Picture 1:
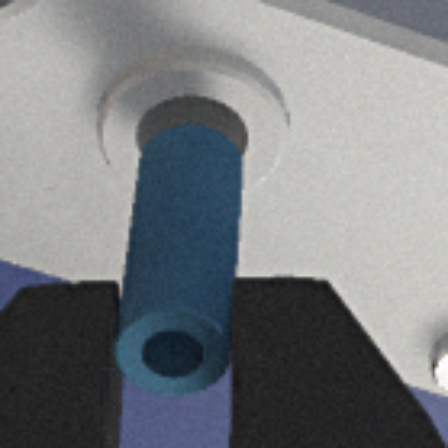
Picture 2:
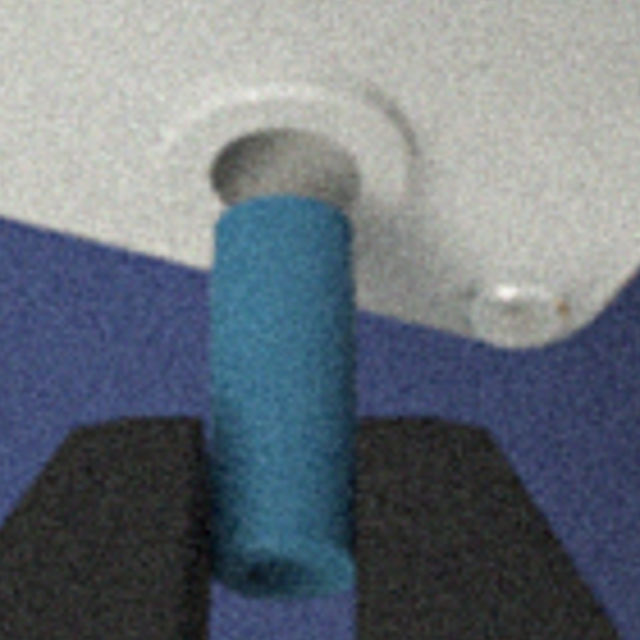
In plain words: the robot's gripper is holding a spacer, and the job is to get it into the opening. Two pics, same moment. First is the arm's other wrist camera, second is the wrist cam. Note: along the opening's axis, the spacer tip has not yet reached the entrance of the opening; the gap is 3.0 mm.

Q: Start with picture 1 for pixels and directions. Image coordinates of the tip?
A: x=191, y=167
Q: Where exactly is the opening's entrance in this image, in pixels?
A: x=192, y=138
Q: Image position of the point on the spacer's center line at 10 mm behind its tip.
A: x=180, y=269
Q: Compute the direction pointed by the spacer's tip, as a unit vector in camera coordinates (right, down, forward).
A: [-0.01, -0.48, 0.88]
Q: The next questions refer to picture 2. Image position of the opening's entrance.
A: x=285, y=177
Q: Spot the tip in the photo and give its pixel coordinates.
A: x=283, y=233
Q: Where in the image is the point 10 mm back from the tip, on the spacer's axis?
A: x=284, y=424
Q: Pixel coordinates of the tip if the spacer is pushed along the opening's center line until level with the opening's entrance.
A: x=284, y=181
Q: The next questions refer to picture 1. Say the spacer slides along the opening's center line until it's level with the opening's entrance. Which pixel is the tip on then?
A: x=192, y=135
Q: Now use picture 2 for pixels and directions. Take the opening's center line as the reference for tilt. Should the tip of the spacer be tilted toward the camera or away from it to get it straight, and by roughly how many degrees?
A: Away from the camera, 5°
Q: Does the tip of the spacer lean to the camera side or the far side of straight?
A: It leans to the camera side, by 5°.
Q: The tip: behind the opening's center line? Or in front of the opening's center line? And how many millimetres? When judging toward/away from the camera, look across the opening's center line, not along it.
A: behind, 0.3 mm
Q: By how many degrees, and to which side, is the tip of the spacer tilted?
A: 2° to the left
